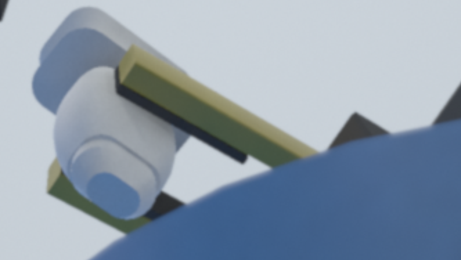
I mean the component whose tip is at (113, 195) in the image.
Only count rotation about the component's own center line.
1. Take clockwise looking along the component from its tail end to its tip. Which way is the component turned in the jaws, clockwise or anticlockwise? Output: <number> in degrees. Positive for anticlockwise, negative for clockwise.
+5
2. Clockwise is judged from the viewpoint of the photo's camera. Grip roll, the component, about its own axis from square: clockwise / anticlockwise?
Clockwise
